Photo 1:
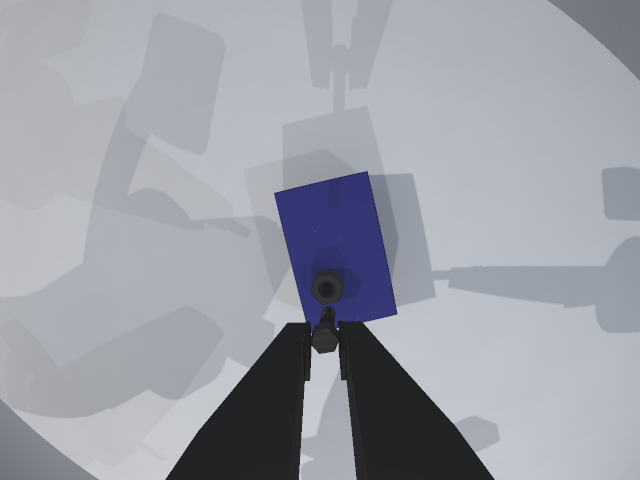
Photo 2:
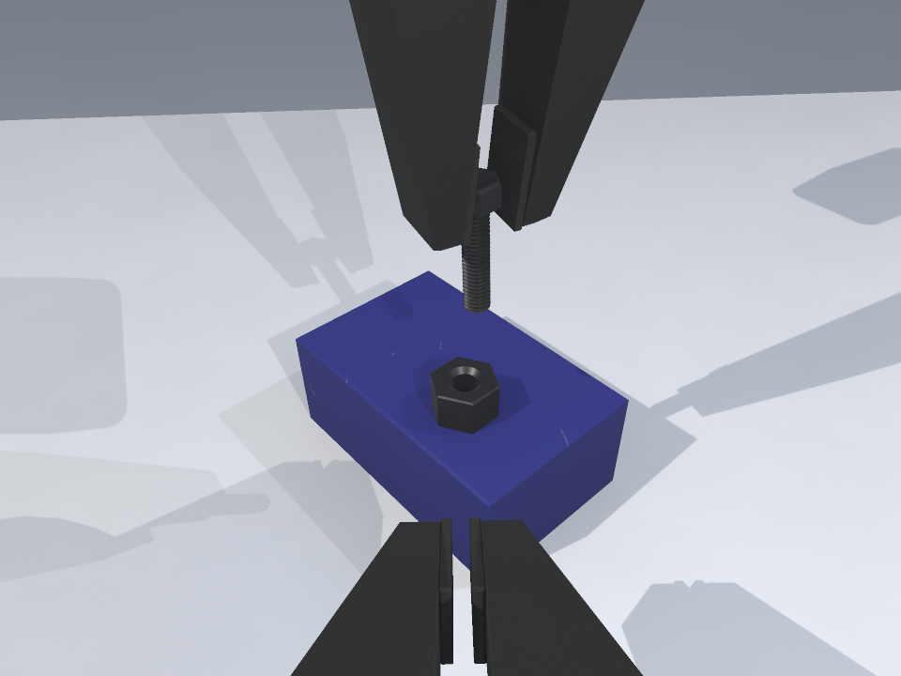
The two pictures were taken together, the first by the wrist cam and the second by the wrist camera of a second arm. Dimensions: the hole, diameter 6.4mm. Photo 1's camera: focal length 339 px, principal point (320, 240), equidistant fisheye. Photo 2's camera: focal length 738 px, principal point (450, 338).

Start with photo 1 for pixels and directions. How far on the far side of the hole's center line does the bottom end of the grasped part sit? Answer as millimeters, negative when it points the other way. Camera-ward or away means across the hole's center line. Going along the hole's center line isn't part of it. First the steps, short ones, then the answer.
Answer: Photo 1: tip at (328, 312), hole at (327, 289)
Photo 2: tip at (477, 305), hole at (464, 379)
Let g be the gap along the axis, d the offset away from photo 1's camera, and s the offset to the right in photo 1
s ≈ 1.3 mm
In photo 1 it looks 9.7 mm out along the axis: 0.26 g + 0.97 d - 0.01 s = 9.7
In photo 2 it looks 16.0 mm out along the axis: 0.73 g - 0.61 d + 0.31 s = 16.0
Solving: g = 24.3 mm, d = 3.5 mm
Final answer: 3.5
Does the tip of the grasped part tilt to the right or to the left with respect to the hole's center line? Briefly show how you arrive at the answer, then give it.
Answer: Tip at (328, 312)
30 mm back along its center line: (324, 340)
If it were straight, that would be at (327, 340)
The difference has a component of 3.0 px to the left
At about 2.93 px/mm, that's 3.0 / 2.93 = 1.0 mm
Its back end leans asin(1.0 / 30) = 2° that way, so its tip points to the right
Final answer: Right
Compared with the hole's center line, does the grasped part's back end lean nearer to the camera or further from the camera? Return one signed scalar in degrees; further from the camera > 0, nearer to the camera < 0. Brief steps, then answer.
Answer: If it were straight, the grasped part would be seen about 19° from end-on
It's seen about 19° from end-on
Its back end leans 19 - 19 = 0°
Final answer: 0
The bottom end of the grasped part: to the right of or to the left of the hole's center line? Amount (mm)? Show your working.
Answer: Tip at (328, 312), hole at (327, 289)
Gap along the axis ≈ 24.3 mm
Pushed straight in, it lands at (329, 296)
Its miss has a component of 2.5 px to the right
Scale that way ≈ 2.03 px/mm
Offset = 2.5 / 2.03 = 1.2 mm
Final answer: 1.2 mm right
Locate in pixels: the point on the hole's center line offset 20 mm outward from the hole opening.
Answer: (326, 301)
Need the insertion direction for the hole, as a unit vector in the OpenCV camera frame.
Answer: [0.04, -0.12, 0.99]
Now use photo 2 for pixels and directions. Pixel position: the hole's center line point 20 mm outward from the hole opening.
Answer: (464, 313)
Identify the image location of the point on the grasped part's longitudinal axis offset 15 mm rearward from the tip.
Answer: (475, 247)
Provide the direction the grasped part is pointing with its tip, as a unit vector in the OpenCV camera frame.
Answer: [0.04, 0.75, 0.66]
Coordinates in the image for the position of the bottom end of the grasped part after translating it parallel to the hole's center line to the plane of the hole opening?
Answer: (476, 386)
